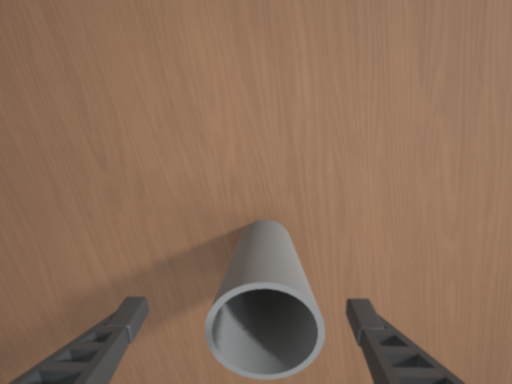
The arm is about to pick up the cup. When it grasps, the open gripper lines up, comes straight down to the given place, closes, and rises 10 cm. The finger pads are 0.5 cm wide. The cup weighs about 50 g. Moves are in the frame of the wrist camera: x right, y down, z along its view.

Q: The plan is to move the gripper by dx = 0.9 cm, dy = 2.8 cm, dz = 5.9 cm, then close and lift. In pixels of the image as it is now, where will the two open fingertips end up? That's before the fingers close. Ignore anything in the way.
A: (200, 312) and (330, 313)

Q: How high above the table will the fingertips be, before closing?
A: 6.8 cm

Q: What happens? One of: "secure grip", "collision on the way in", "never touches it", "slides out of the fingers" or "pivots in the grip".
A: secure grip

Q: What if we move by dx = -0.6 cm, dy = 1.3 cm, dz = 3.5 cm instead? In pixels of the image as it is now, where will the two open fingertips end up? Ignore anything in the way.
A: (162, 303) and (312, 304)

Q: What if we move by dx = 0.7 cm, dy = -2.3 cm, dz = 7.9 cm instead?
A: (202, 225) and (319, 225)
